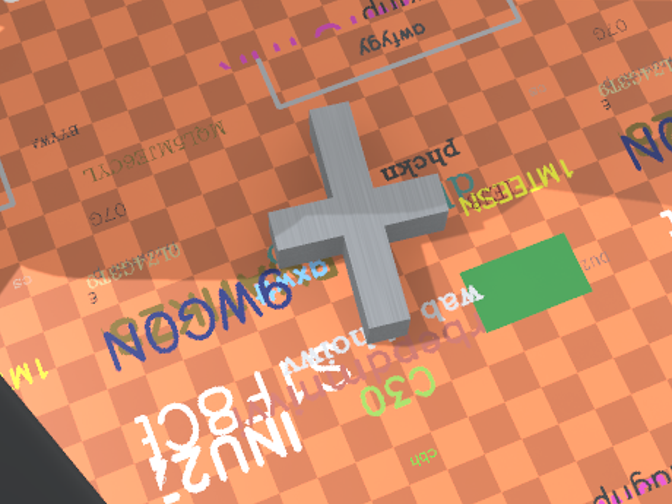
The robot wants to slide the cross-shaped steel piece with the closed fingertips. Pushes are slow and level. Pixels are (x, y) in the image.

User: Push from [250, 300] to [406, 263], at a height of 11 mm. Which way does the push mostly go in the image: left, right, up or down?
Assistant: right

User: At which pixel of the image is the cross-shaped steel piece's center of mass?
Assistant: [357, 221]

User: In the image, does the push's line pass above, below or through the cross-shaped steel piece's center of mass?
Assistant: Below it

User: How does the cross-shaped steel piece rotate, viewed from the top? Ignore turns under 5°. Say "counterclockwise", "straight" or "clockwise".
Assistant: counterclockwise
